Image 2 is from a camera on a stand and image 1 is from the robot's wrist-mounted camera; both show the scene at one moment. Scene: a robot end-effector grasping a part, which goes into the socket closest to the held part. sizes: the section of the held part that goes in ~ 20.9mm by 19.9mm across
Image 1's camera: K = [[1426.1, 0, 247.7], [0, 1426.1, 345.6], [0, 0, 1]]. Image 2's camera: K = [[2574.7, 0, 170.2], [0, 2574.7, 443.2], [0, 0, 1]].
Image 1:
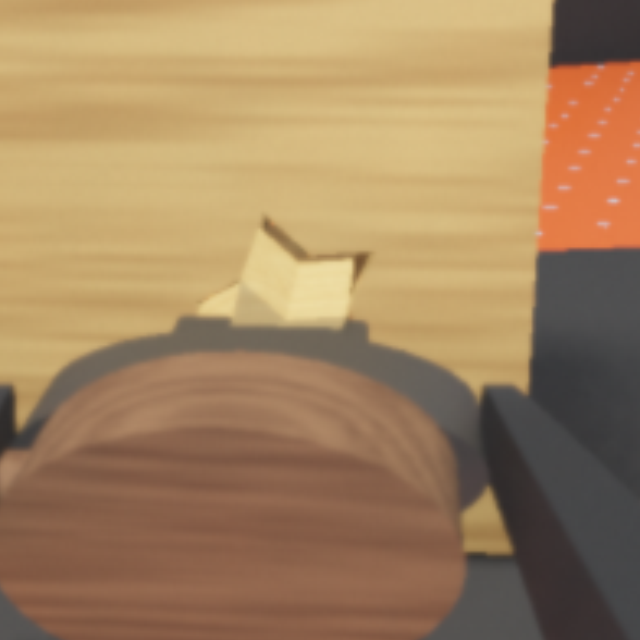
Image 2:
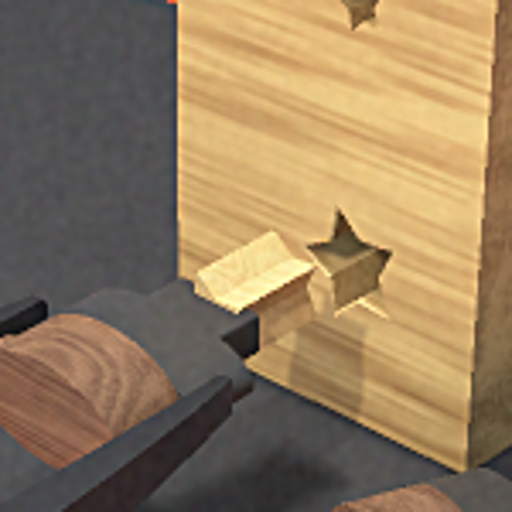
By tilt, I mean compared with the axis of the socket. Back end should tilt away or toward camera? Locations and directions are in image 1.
toward

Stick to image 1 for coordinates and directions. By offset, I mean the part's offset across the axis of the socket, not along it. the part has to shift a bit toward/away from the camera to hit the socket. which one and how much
away, 6.6 mm
